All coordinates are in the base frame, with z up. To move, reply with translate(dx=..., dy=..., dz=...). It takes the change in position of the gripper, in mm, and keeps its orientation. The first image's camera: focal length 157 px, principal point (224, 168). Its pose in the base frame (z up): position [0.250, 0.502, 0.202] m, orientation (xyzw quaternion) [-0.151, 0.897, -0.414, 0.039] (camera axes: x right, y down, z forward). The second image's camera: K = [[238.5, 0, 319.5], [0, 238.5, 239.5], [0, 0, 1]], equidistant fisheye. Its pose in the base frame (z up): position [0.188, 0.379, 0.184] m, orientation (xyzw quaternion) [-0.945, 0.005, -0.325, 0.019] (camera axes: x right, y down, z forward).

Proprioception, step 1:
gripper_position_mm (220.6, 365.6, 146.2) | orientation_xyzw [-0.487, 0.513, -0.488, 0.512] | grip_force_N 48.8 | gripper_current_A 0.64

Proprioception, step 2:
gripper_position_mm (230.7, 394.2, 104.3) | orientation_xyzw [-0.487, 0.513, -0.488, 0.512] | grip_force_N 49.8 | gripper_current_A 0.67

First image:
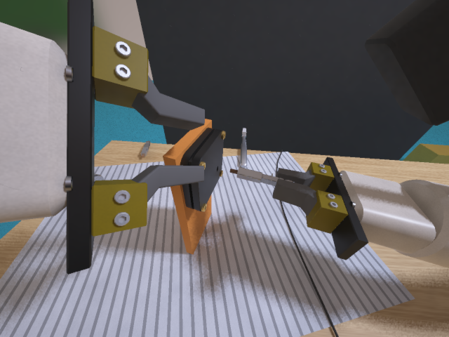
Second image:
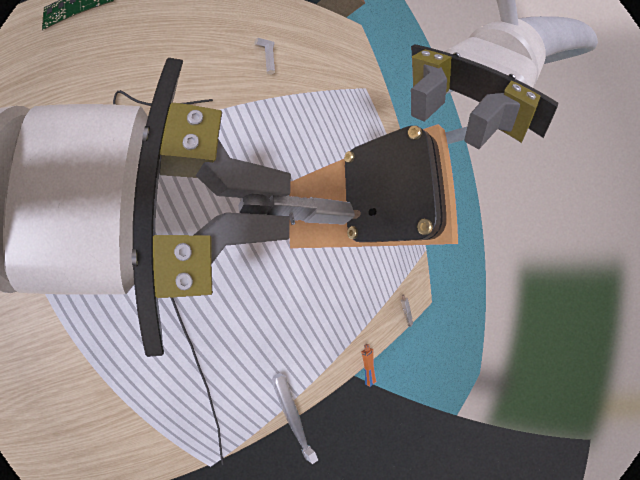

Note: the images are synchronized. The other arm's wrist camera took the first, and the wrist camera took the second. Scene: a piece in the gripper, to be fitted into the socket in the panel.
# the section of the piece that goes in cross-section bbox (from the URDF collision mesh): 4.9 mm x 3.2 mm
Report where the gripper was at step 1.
(220.6, 365.6, 146.2)
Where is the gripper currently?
(230.7, 394.2, 104.3)
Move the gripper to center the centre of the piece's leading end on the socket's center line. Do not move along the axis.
translate(dx=0.0, dy=2.3, dz=0.0)
